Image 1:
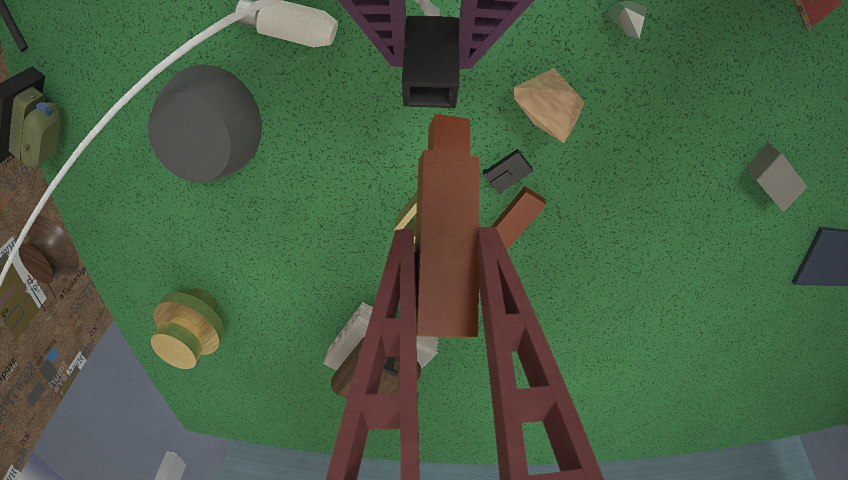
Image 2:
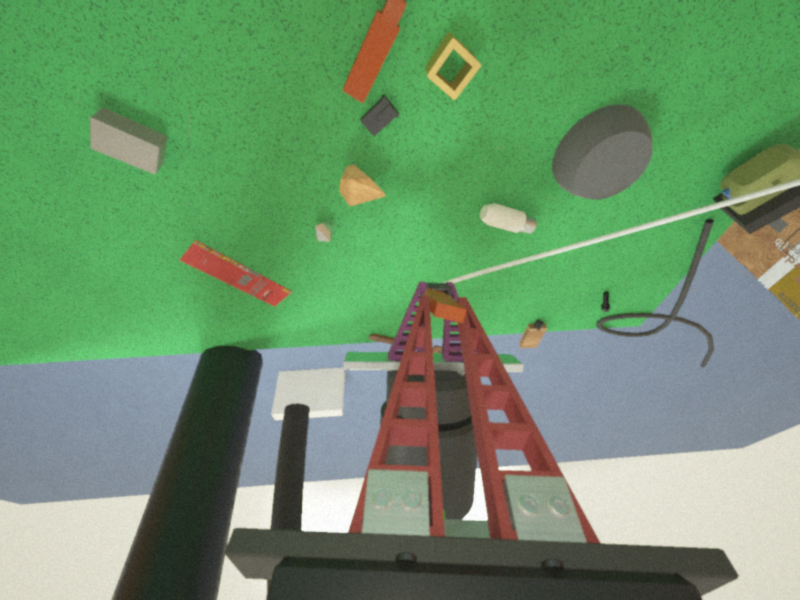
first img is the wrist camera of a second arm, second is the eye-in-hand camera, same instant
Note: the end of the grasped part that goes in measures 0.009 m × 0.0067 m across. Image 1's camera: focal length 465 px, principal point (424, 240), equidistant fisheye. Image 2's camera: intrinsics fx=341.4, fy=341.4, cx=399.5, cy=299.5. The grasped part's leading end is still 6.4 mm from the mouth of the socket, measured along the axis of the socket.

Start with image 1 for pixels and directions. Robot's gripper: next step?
Roll the grasped part 12 degrees anticlockwise, as seen from its rear end. Move the grasped part 5 mm to the left and 2 mm nearer to the camera. Then slide it straight in.
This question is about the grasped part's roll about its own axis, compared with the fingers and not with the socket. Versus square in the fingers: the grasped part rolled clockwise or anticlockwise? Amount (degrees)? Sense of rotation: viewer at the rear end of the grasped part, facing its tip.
Clockwise, 12 degrees
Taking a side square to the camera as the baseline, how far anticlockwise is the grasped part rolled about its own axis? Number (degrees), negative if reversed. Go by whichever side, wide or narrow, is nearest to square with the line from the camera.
-15
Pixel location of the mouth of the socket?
(430, 96)
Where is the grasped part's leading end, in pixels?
(449, 121)
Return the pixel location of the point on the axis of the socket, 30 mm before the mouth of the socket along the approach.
(426, 207)
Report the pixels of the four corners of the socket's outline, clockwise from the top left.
(409, 87), (451, 89), (449, 105), (410, 103)
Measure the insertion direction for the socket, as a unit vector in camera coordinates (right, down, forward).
[0.03, -0.97, 0.24]
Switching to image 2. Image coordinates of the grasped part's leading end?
(433, 295)
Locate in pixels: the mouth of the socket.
(440, 296)
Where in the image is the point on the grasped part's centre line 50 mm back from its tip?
(449, 311)
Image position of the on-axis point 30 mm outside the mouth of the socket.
(449, 304)
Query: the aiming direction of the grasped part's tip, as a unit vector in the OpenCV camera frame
[-0.04, -0.16, 0.99]
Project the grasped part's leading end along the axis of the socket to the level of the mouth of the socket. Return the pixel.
(432, 293)
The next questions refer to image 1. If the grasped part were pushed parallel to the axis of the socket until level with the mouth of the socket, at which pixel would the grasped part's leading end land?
(449, 100)
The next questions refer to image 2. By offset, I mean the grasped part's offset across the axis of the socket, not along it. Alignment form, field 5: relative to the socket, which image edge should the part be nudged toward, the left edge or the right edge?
Right edge
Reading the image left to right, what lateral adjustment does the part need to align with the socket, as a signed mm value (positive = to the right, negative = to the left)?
+5 mm
